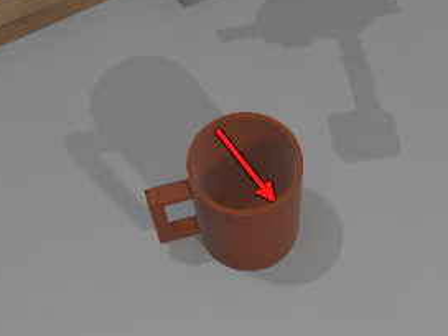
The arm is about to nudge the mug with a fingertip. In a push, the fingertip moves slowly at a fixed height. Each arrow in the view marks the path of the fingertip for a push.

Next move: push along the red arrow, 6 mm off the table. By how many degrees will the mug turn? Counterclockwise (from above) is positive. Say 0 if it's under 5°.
-25
